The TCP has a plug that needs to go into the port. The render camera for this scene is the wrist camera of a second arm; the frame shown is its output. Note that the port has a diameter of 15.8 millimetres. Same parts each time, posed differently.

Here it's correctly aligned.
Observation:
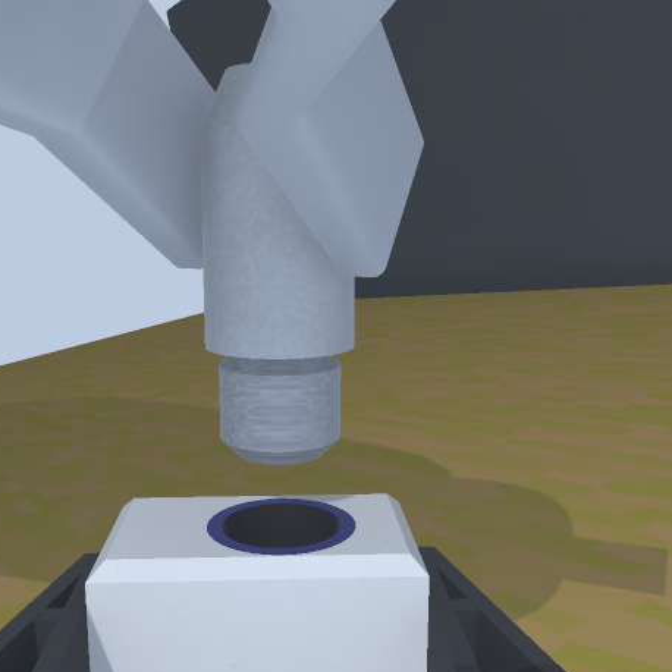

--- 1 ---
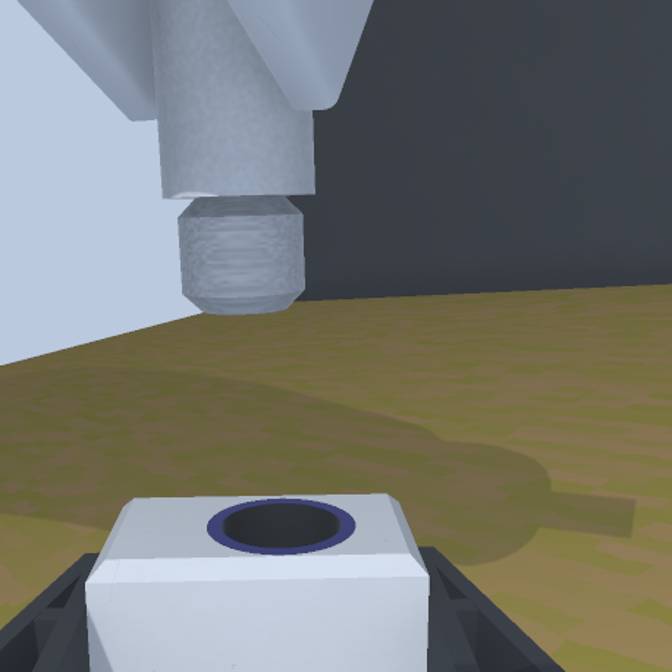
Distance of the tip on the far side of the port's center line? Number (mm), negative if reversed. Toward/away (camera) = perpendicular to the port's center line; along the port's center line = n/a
2
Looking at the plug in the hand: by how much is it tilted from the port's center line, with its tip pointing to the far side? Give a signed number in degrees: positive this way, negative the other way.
0
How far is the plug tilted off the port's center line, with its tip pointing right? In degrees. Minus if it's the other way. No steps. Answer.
2
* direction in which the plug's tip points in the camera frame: [0.03, 0.98, 0.19]

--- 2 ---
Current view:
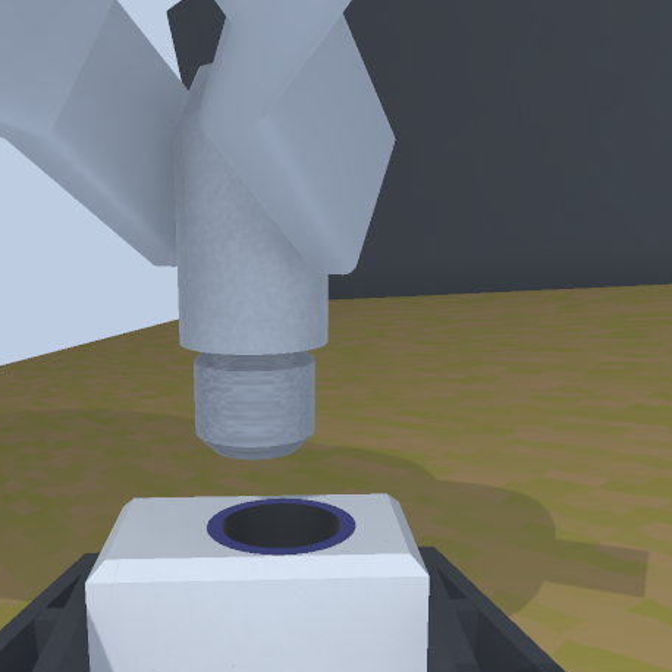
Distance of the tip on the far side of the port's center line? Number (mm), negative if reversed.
1
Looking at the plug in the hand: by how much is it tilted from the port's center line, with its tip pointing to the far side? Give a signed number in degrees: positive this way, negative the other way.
0
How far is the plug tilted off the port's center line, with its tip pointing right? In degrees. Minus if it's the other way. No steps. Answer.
0
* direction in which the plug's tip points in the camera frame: [0.00, 0.98, 0.19]

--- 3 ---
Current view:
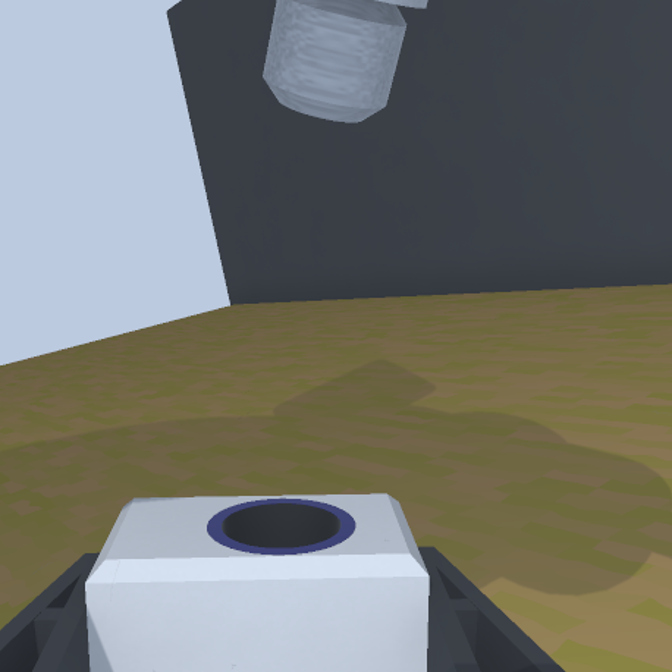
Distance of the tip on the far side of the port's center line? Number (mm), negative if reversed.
3
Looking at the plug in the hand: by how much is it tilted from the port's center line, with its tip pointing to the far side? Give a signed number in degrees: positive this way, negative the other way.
17
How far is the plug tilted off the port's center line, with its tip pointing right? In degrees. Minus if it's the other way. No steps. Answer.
-12
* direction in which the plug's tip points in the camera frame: [-0.22, 0.86, 0.46]

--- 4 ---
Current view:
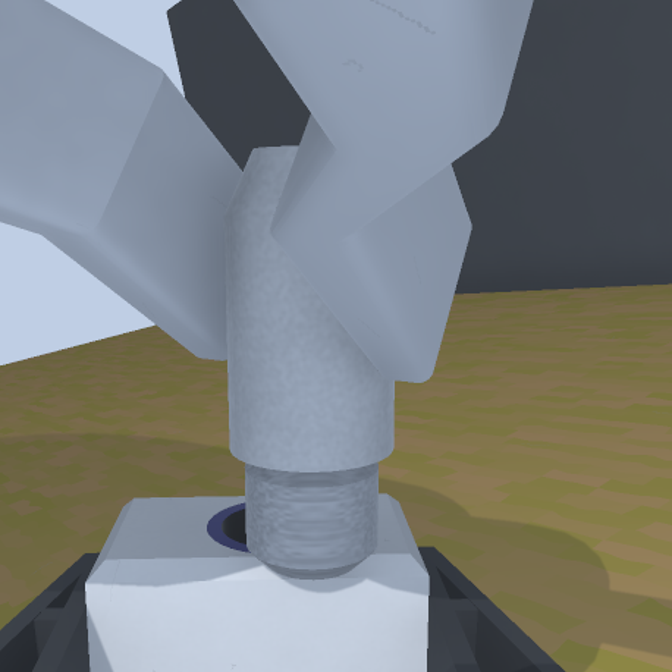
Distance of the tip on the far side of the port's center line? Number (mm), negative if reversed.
-12
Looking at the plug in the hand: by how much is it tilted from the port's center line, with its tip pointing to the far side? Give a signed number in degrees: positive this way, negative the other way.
0
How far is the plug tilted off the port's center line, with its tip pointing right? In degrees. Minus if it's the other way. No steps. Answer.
0
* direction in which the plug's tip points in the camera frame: [0.00, 0.98, 0.20]

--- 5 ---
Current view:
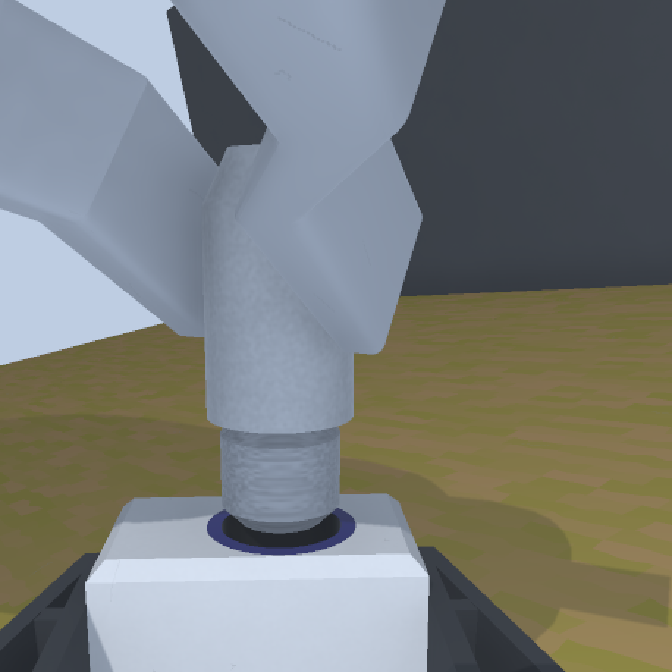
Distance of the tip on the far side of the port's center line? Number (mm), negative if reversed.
0
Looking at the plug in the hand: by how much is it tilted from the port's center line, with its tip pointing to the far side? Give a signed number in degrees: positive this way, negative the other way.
0
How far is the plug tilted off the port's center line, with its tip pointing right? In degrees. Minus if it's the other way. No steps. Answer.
0
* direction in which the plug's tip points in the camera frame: [0.00, 0.98, 0.19]

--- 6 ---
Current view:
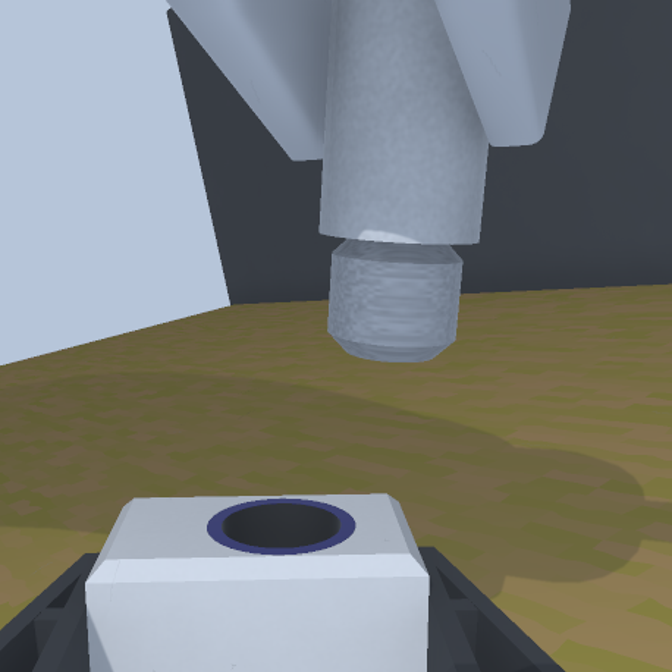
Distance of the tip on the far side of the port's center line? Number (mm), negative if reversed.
-4
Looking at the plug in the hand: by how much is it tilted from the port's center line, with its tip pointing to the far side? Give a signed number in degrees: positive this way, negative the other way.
2
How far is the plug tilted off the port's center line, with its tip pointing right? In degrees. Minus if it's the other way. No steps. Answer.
-3
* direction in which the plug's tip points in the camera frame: [-0.05, 0.97, 0.23]

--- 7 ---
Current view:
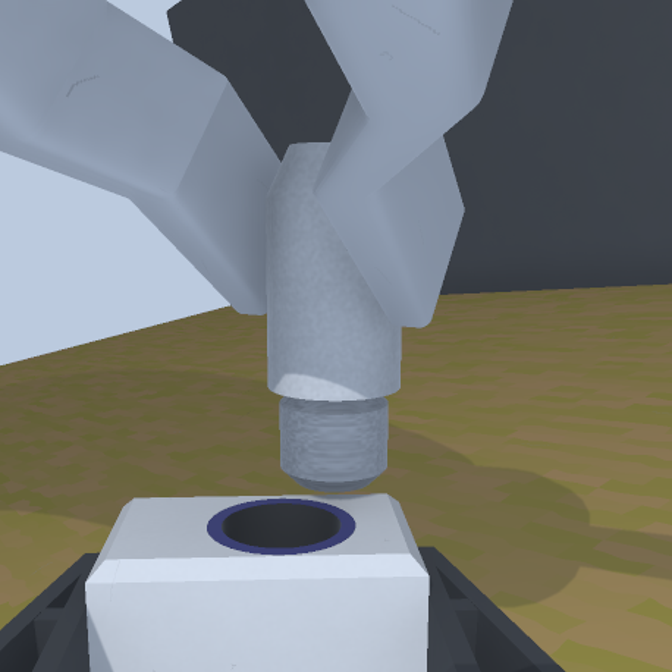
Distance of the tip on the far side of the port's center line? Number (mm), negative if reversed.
12
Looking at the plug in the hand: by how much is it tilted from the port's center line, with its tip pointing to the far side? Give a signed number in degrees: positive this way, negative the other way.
0
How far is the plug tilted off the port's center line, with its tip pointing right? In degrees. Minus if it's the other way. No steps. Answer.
0
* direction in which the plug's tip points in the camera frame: [0.00, 0.98, 0.19]
